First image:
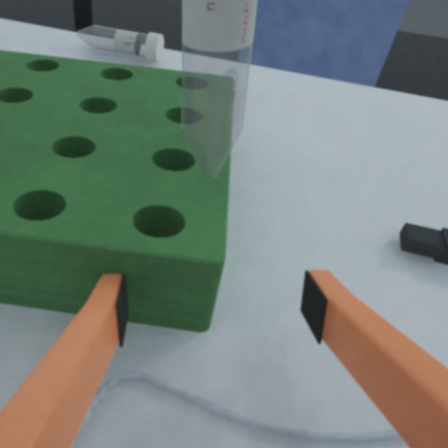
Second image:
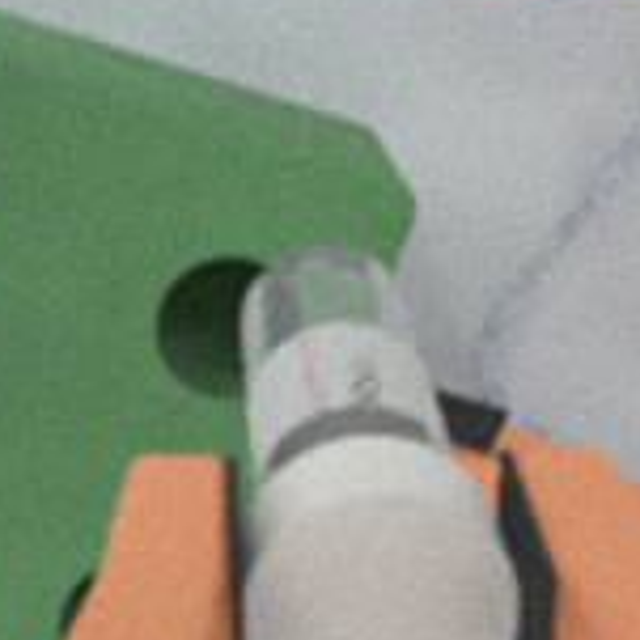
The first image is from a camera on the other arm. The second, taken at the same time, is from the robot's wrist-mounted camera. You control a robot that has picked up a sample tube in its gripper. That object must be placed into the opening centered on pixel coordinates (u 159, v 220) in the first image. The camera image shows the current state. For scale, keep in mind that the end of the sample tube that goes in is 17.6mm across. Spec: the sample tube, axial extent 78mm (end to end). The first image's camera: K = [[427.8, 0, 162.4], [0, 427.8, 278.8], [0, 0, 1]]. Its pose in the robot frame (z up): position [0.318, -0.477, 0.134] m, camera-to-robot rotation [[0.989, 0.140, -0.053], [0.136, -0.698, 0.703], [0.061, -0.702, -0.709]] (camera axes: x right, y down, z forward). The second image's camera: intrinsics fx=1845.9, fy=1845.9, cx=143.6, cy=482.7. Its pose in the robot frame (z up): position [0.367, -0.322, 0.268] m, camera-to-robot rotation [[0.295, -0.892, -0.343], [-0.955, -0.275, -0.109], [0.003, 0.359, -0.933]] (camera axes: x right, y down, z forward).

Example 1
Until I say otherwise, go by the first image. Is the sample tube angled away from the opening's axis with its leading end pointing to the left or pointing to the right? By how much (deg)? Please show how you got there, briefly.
Leading end at [209, 175]
30 mm back along its center line: [215, 76]
If it were straight, that would be at [224, 76]
The difference has a component of 9.8 px to the left
At about 3.76 px/mm, that's 9.8 / 3.76 = 2.6 mm
Its rear end leans asin(2.6 / 30) = 5° that way, so its leading end points to the right
Final answer: 5 deg right

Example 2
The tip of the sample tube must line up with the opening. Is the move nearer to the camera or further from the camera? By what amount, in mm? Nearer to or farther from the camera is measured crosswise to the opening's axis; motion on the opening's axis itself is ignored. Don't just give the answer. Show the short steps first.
The first image: leading end at [209, 175], opening at [159, 220]
The second image: leading end at [315, 274], opening at [228, 329]
Let g be the gap along the axis, d the offset away from the first image's camera, and s the offset to the right in the first image
s ≈ 15.2 mm
In the first image it looks 15.3 mm out along the axis: 0.79 g + 0.61 d - 0.04 s = 15.3
In the second image it looks 10.8 mm across the axis (right is positive): -0.91 d + 0.42 s = 10.8
Solving: g = 23.9 mm, d = -4.9 mm
Final answer: 4.9 mm further

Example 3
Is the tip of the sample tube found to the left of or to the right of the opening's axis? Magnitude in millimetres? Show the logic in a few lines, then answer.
Leading end at [209, 175], opening at [159, 220]
Gap along the axis ≈ 23.7 mm
Pushed straight in, it lands at [200, 233]
Its miss has a component of 42.2 px to the right
Scale that way ≈ 2.78 px/mm
Offset = 42.2 / 2.78 = 15.2 mm
Final answer: 15.2 mm right
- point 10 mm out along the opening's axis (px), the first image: [160, 197]
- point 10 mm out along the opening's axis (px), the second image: [232, 351]
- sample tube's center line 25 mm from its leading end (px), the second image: [330, 356]
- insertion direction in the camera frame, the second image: [0.00, -0.36, 0.93]
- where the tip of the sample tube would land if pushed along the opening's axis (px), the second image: [298, 227]
